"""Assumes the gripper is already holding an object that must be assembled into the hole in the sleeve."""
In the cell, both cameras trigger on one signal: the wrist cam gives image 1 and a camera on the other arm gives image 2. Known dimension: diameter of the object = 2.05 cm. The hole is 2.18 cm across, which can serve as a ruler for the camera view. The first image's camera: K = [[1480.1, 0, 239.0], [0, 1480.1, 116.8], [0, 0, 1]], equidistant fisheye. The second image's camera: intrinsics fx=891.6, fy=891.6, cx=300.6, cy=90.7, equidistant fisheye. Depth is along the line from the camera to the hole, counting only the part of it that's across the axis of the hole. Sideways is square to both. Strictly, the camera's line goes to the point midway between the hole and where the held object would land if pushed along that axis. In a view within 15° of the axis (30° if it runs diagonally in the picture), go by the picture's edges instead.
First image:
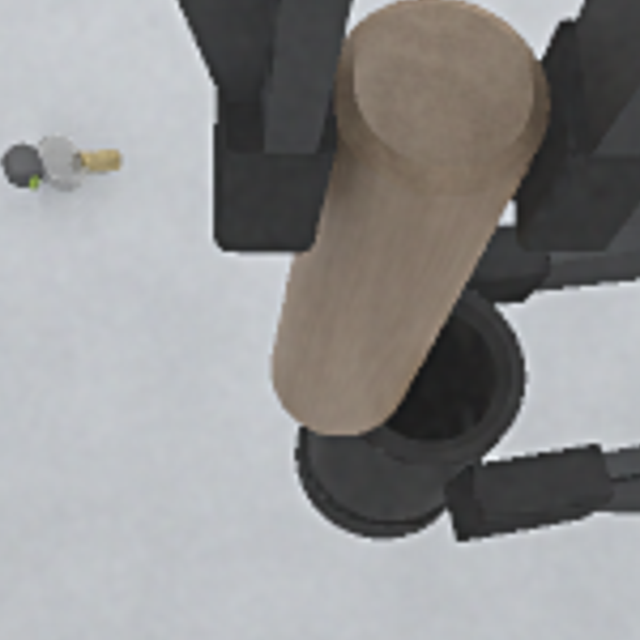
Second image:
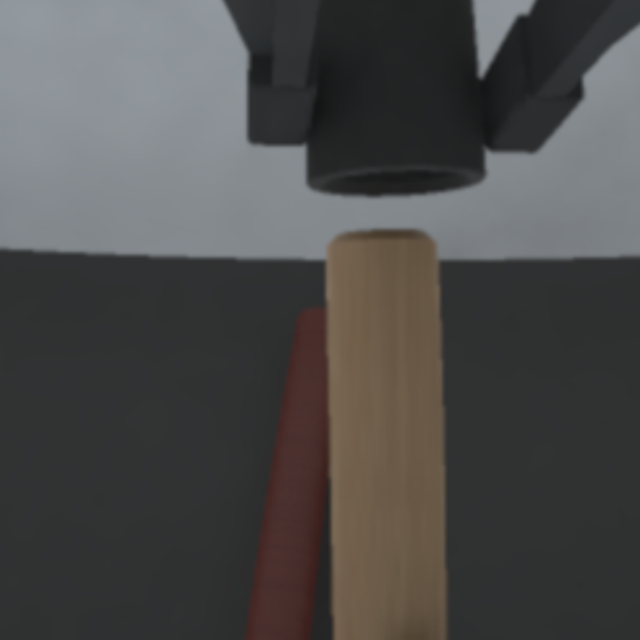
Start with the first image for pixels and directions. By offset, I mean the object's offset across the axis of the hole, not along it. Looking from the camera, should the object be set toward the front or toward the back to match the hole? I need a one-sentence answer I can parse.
It should be set toward the back.
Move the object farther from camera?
Yes
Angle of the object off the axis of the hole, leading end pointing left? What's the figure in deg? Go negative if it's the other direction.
0.0
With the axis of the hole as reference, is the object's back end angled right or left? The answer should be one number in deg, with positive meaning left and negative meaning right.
0.0
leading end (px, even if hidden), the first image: (337, 372)
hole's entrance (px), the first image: (431, 371)
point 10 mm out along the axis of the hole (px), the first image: (441, 353)
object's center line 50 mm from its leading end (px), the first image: (380, 258)
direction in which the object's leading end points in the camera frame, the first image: [-0.04, 0.43, 0.90]
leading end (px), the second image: (381, 233)
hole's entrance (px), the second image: (396, 183)
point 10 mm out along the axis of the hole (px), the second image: (398, 243)
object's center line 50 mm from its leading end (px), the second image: (388, 503)
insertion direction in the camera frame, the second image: [-0.02, -0.96, 0.27]
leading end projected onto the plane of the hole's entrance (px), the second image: (379, 197)
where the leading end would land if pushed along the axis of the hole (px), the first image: (333, 384)
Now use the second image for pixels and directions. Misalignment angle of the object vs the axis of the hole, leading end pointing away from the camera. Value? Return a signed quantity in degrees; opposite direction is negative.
0.0
